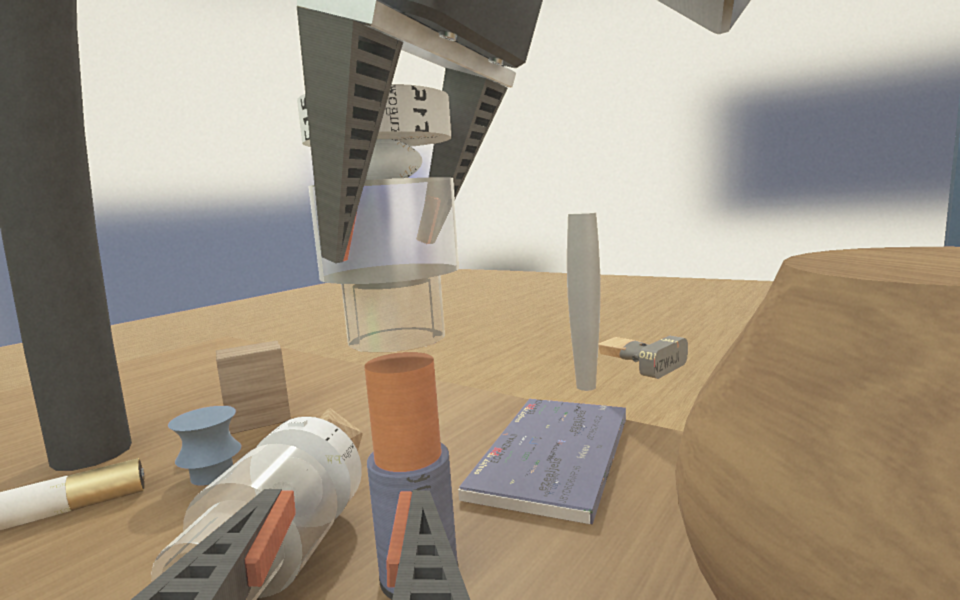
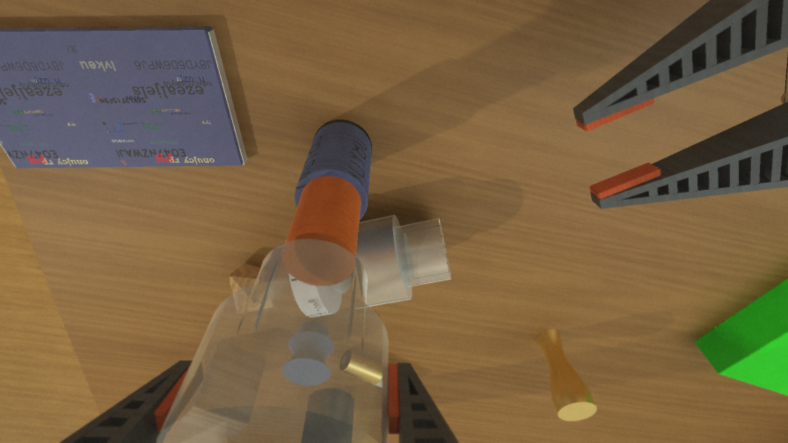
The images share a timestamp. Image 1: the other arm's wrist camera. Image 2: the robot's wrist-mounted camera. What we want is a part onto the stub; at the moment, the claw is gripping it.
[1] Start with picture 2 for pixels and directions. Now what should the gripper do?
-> It's lined up and straight, so push it straight on.
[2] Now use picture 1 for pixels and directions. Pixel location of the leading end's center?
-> [397, 338]
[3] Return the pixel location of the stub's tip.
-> [399, 362]
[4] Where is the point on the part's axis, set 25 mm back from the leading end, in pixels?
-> [390, 272]
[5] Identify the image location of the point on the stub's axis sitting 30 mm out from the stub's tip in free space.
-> [391, 282]
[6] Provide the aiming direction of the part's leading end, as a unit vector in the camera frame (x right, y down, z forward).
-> [0.06, 0.98, 0.19]
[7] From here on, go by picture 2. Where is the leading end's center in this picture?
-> [314, 279]
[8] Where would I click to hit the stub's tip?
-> [318, 260]
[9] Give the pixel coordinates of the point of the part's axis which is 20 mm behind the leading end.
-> [304, 327]
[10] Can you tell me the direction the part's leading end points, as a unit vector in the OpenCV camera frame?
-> [-0.01, -0.60, 0.80]
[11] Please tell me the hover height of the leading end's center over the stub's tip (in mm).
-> 9
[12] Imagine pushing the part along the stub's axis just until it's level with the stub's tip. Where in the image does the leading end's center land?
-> [318, 260]
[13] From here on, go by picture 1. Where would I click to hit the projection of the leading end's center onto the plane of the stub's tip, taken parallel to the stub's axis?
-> [399, 362]
